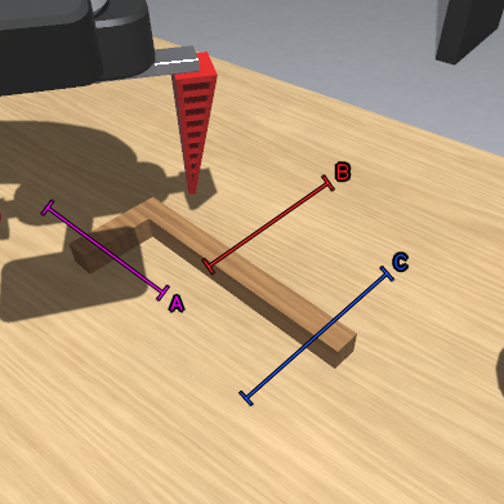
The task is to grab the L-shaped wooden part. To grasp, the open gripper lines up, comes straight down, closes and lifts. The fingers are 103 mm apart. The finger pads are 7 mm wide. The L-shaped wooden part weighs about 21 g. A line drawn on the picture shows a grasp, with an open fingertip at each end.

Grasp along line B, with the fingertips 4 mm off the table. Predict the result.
A finger hits the L-shaped wooden part on the way in.
